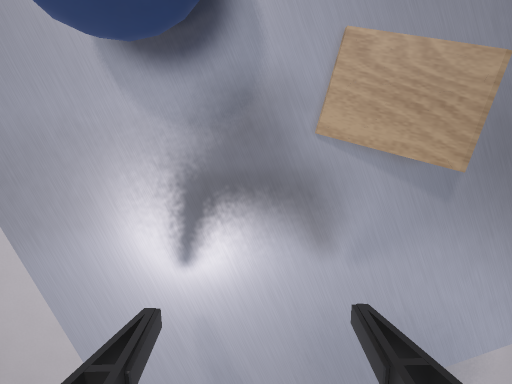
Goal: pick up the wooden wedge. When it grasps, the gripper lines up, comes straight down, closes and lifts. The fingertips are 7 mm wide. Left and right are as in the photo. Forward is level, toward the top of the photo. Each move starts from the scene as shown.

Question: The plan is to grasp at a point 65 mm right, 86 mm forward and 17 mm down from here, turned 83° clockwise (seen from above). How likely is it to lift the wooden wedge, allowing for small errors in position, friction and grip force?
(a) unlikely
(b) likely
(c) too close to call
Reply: a

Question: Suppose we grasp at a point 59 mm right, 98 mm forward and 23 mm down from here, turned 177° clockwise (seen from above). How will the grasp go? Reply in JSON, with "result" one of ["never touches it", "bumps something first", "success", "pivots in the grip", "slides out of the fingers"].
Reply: {"result": "slides out of the fingers"}

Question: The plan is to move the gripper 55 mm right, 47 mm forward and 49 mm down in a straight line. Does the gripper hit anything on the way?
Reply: Yes.
